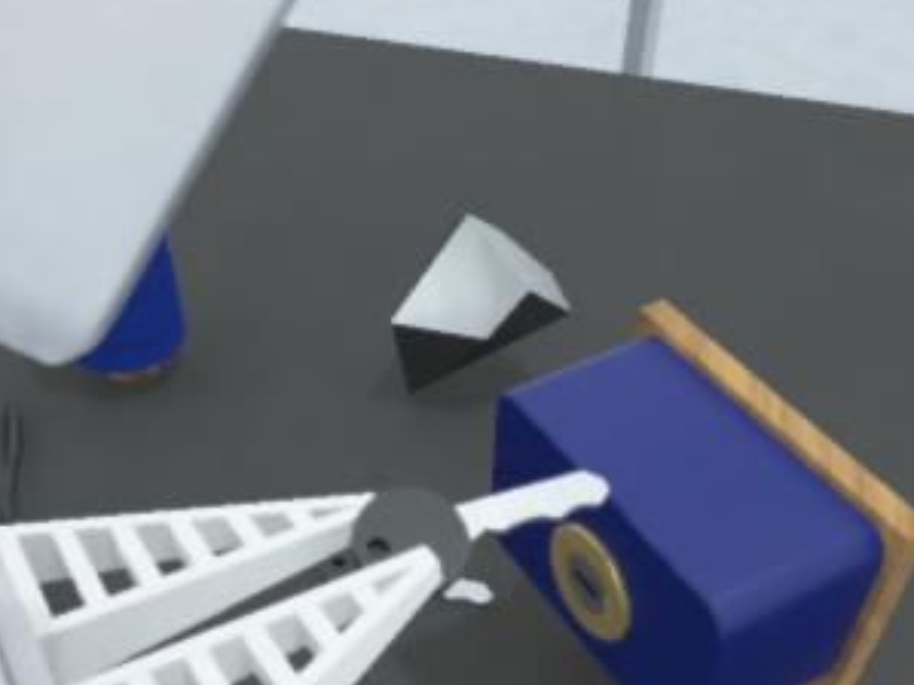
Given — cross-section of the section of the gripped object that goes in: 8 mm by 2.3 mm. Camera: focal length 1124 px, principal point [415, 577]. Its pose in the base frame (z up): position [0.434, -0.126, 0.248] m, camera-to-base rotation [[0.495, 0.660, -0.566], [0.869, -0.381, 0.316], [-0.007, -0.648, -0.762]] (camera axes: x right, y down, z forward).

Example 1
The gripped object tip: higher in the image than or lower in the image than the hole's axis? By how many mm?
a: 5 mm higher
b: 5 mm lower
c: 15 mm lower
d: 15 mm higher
d
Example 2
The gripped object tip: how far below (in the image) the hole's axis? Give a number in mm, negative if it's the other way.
-15
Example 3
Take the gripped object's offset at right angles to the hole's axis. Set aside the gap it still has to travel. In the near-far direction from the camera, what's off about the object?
It's too near the camera.
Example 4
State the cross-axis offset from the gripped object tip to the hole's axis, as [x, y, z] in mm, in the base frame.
[-1.1, 0.0, -28.7]
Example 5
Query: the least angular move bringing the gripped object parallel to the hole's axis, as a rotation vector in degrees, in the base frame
[3, 0, 7]
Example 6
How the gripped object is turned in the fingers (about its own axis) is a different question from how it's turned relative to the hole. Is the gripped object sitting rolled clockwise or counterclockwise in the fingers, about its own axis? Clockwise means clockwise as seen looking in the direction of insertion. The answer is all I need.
clockwise
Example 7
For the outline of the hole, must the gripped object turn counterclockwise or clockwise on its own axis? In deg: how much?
Unclear from this view: somewhere between 13° clockwise and 20° counterclockwise. A closer look or another angle would help.
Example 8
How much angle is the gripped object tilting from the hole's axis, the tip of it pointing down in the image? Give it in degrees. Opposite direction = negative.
7
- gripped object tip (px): [604, 488]
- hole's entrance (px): [585, 583]
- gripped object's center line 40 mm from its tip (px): [405, 544]
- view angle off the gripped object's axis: 63°
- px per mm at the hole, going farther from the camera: 2.2
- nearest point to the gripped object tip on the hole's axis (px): [584, 584]
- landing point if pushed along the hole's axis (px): [605, 487]
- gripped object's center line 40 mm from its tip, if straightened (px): [416, 570]
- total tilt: 7°
